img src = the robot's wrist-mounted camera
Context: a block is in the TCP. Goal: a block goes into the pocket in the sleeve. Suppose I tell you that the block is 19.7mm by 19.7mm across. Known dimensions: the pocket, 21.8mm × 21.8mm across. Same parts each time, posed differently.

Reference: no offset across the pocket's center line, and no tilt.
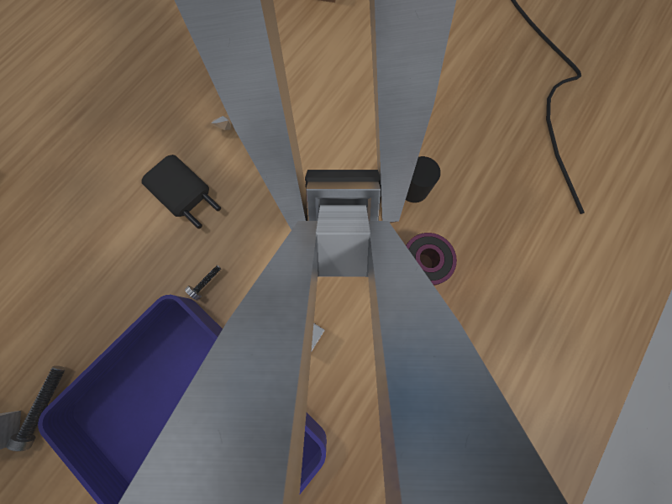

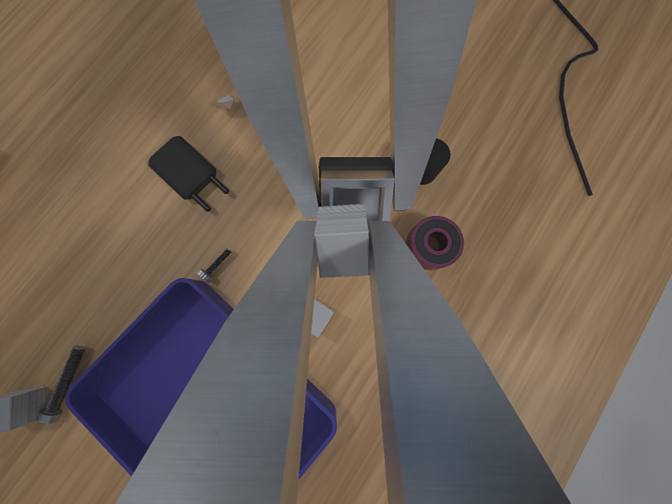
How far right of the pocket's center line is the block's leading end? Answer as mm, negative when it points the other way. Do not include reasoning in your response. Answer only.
-6.2
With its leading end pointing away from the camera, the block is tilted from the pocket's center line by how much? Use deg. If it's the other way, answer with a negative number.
4.7
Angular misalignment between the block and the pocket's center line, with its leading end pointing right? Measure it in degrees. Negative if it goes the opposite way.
-0.2
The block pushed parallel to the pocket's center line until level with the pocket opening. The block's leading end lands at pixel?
x=343, y=217
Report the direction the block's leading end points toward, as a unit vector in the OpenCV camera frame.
[0.02, -0.52, 0.85]

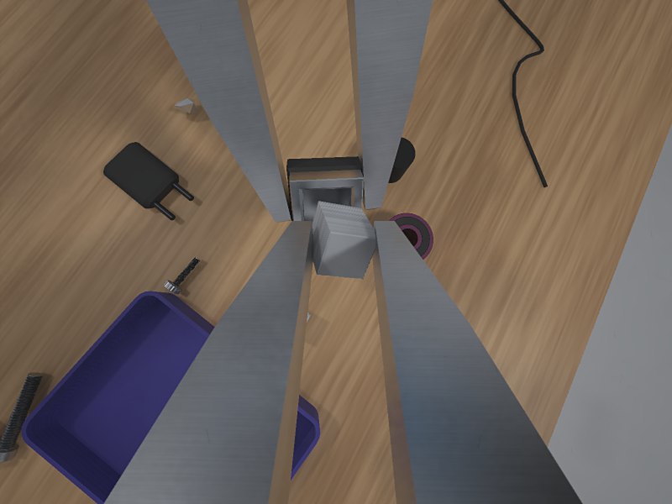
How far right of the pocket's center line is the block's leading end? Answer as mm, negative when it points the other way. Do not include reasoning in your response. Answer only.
2.1
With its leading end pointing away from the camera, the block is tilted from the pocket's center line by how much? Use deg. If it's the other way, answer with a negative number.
0.2
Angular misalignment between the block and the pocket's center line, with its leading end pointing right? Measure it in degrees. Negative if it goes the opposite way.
-7.4
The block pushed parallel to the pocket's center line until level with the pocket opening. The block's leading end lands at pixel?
x=332, y=217
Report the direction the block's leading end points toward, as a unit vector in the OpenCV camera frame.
[-0.21, -0.56, 0.80]

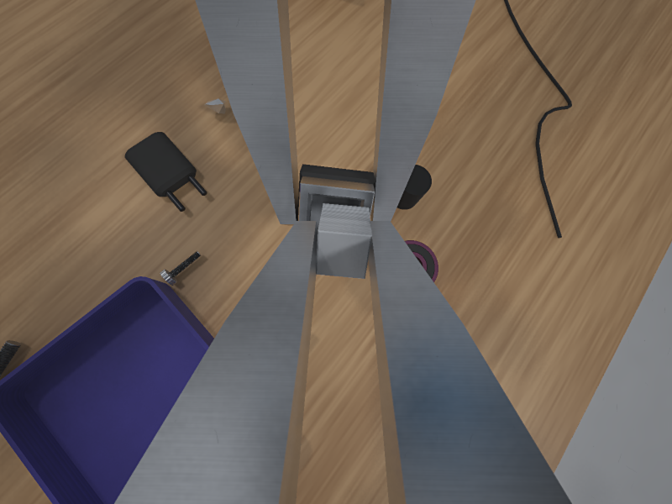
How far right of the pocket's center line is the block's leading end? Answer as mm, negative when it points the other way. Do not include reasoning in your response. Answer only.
4.6
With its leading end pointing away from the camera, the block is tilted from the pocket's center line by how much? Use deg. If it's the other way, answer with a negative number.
0.3
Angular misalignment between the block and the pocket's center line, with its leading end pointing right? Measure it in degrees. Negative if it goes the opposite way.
1.2
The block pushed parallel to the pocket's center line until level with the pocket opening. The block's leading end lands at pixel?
x=343, y=224
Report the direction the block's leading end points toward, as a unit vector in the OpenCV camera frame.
[0.04, -0.52, 0.85]

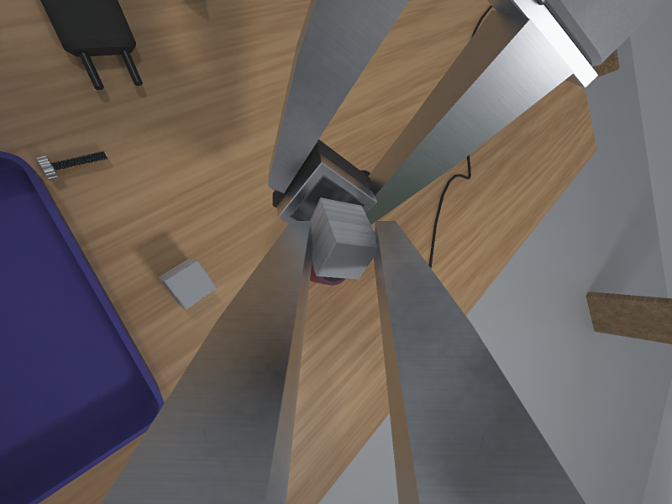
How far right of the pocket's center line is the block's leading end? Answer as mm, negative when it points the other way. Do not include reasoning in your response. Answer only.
1.1
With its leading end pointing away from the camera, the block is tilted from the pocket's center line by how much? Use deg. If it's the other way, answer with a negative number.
-8.8
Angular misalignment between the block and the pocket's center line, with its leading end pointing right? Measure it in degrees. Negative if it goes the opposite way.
-4.5
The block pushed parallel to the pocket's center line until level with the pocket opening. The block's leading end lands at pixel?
x=331, y=214
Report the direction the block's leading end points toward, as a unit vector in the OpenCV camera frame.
[-0.25, -0.72, 0.65]

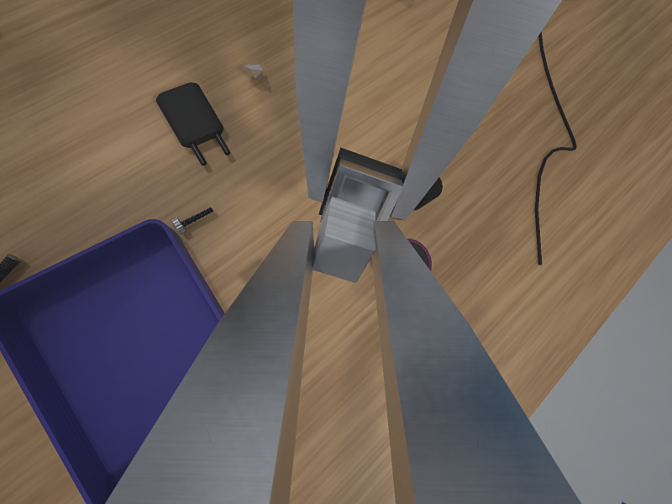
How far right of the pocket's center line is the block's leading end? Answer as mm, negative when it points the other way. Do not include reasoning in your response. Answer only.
-6.0
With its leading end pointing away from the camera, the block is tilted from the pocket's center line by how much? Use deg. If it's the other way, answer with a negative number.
-8.4
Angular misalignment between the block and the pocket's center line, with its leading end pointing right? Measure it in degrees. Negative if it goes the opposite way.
0.6
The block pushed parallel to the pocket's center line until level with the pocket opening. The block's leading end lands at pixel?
x=347, y=203
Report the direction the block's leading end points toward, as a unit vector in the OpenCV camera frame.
[0.09, -0.66, 0.75]
